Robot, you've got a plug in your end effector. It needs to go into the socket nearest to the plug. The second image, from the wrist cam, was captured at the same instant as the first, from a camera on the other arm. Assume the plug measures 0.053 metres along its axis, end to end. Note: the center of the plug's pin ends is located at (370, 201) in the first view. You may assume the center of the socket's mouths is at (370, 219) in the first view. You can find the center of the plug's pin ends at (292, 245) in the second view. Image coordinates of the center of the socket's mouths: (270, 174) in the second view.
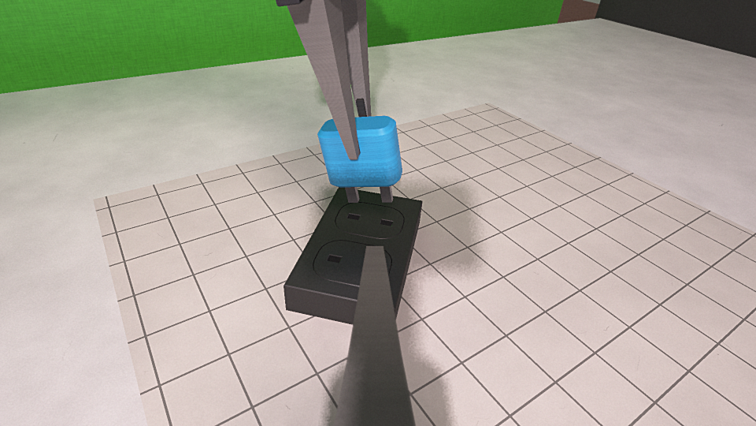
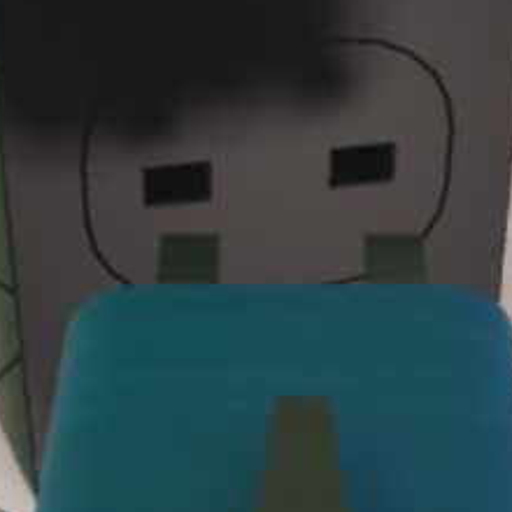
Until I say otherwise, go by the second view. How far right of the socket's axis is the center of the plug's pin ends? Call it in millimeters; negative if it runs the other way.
-0.2
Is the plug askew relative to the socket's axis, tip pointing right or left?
right
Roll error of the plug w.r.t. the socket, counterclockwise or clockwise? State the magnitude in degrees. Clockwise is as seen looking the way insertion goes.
counterclockwise, 1°
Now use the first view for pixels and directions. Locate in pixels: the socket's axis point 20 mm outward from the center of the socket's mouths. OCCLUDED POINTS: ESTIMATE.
(371, 193)
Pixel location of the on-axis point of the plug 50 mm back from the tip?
(356, 128)
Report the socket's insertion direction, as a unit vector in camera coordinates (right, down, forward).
[-0.05, 0.81, 0.59]
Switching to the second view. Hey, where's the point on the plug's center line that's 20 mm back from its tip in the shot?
(291, 375)
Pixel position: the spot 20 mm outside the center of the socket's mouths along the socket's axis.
(304, 280)
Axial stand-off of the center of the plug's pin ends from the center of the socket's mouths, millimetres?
14.2 mm
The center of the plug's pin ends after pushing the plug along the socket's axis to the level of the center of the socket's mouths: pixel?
(268, 172)
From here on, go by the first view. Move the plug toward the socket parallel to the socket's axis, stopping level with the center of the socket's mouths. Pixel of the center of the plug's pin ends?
(369, 219)
